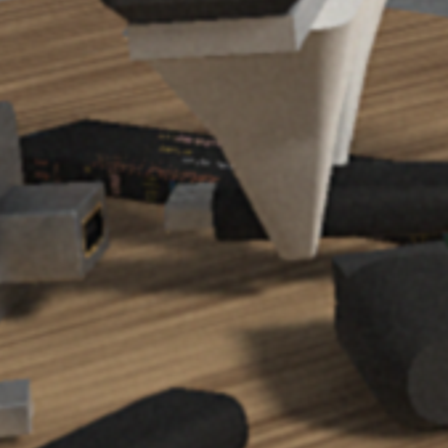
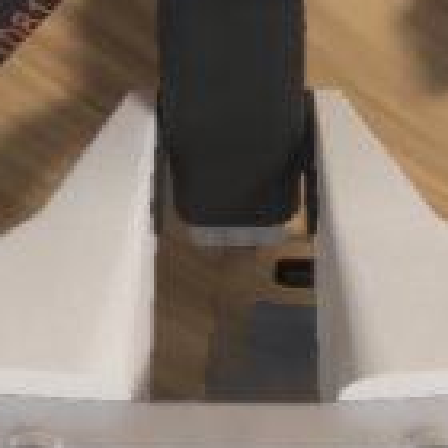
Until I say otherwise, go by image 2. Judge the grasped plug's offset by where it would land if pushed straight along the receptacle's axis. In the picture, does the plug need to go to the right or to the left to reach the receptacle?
It needs to go to the right.
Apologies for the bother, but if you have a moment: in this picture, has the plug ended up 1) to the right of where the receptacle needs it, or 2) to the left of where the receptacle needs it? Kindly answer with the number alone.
2
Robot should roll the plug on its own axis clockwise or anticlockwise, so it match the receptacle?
clockwise
